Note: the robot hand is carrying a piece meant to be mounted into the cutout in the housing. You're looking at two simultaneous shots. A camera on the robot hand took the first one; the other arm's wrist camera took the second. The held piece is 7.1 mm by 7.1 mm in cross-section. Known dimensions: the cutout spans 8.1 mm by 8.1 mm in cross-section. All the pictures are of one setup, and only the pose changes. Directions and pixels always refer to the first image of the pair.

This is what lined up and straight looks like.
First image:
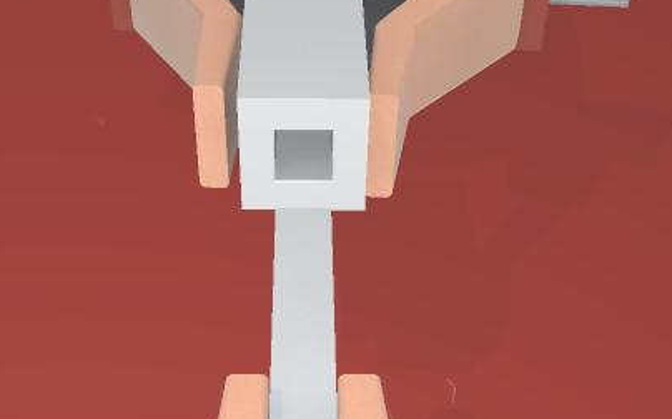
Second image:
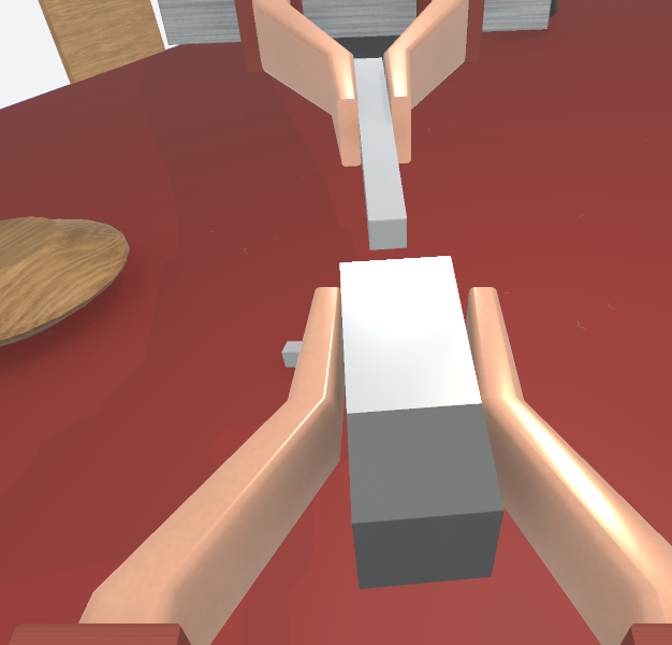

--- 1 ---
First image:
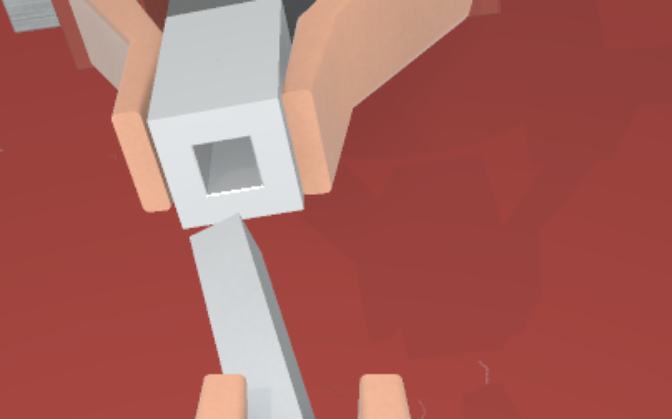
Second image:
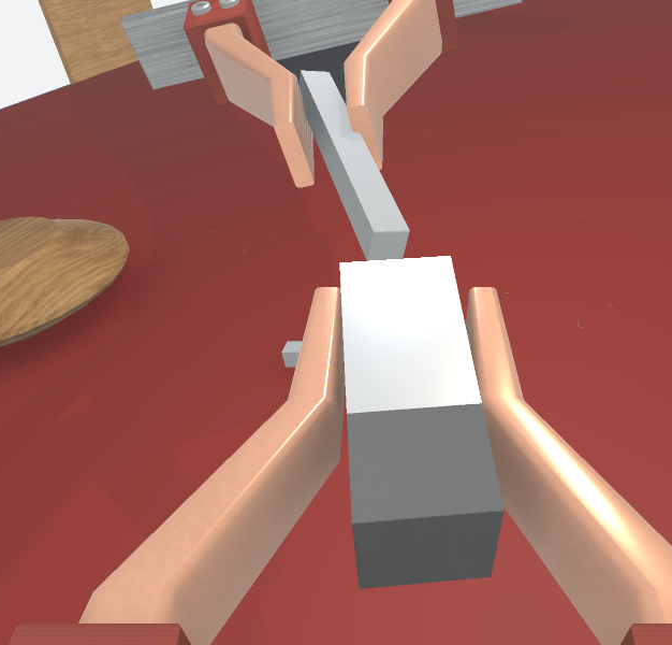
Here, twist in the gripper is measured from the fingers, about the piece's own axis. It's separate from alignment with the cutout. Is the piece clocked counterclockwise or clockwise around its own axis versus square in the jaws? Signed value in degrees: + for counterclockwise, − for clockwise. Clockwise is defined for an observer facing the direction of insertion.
23.3
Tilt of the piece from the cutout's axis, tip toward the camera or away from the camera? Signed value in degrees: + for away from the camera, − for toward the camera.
4.2
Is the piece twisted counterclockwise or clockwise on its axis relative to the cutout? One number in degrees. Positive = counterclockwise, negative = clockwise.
11.9
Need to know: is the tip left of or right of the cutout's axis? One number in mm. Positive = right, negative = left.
0.5
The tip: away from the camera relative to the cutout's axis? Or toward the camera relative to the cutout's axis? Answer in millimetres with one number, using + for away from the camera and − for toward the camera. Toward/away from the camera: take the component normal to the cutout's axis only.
1.5
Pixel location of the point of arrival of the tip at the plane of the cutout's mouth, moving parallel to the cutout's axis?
[231, 176]

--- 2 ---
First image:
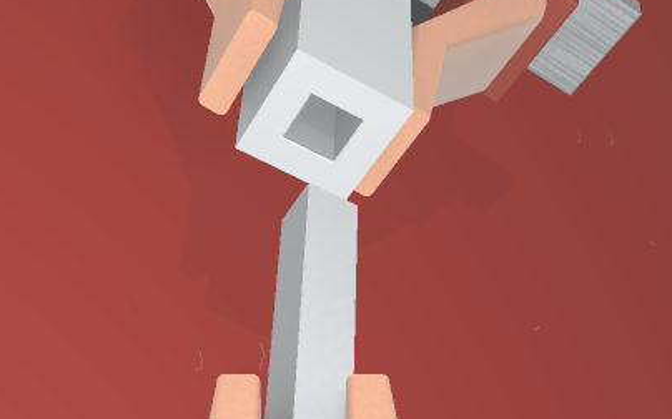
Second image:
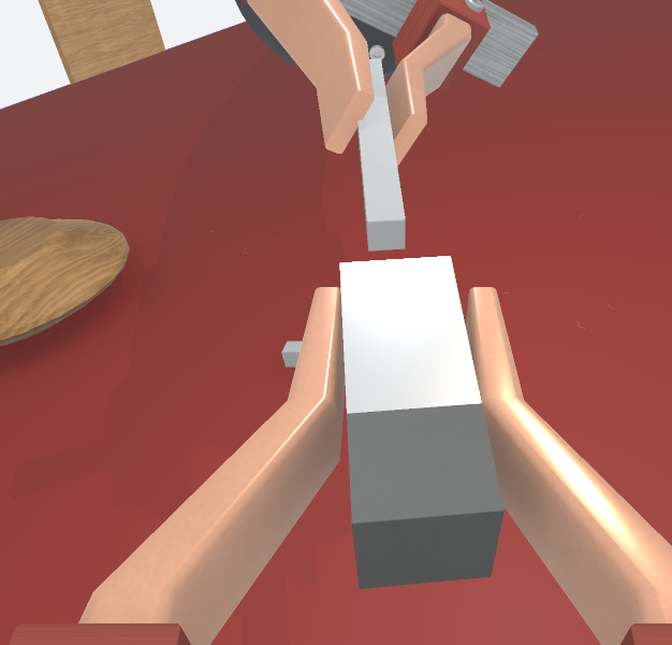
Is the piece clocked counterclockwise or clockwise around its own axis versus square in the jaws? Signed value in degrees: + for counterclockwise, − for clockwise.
-29.2
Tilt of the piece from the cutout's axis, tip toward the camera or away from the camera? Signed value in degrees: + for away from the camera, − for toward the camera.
0.0
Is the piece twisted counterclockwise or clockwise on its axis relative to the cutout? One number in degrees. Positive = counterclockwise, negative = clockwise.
0.0
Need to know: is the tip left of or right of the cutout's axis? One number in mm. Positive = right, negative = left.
0.2
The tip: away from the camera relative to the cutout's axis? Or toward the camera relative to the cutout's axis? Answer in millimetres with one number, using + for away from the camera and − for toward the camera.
0.3
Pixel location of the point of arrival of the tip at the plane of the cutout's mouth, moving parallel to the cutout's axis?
[324, 131]

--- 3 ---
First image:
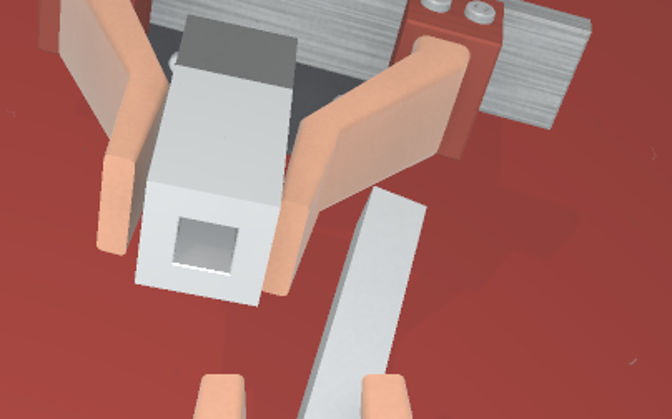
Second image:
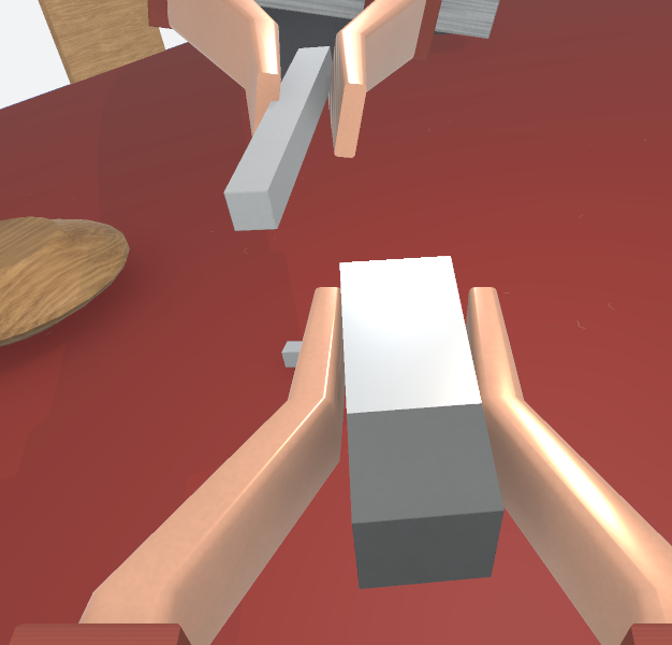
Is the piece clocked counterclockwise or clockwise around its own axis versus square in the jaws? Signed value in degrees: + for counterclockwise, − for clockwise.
-16.4
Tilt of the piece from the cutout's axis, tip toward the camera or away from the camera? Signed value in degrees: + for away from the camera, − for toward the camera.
-4.8
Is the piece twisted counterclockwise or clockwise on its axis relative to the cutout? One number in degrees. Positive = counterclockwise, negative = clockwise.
-5.4
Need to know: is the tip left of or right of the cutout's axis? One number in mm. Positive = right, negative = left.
24.4
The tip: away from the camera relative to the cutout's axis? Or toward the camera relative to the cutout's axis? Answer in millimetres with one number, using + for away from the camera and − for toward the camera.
-12.7
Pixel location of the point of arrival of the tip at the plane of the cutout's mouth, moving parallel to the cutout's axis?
[390, 187]

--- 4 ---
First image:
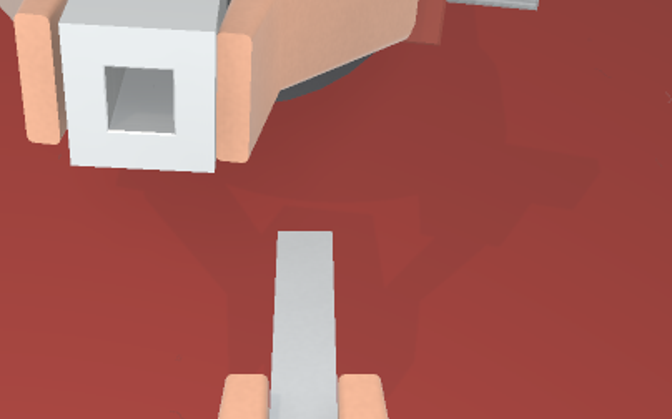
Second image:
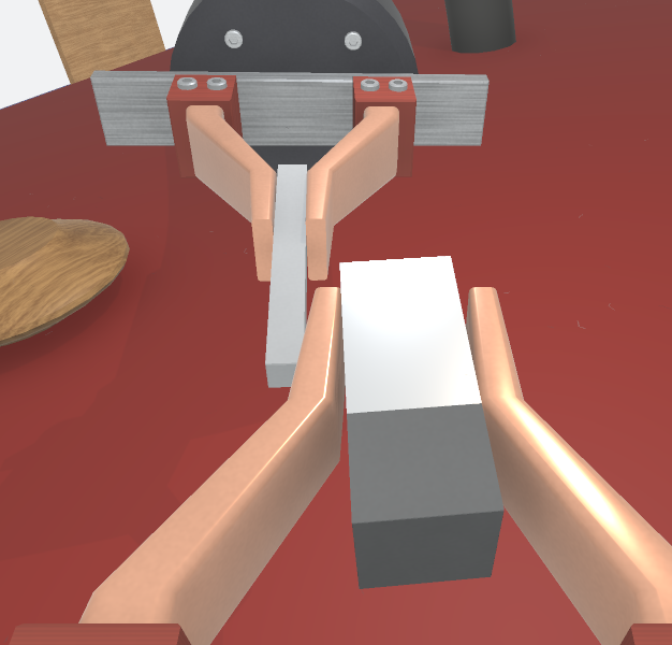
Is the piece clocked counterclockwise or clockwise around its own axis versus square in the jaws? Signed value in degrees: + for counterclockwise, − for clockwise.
0.0
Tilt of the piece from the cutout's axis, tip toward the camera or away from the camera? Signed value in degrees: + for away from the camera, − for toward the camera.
0.7
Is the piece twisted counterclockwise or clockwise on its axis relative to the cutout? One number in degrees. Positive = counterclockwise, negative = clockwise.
3.3
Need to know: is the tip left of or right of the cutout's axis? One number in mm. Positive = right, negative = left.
22.6
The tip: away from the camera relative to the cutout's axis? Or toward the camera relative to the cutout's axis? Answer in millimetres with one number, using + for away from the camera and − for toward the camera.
18.0
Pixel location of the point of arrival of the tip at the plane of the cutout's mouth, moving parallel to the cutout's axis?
[304, 249]
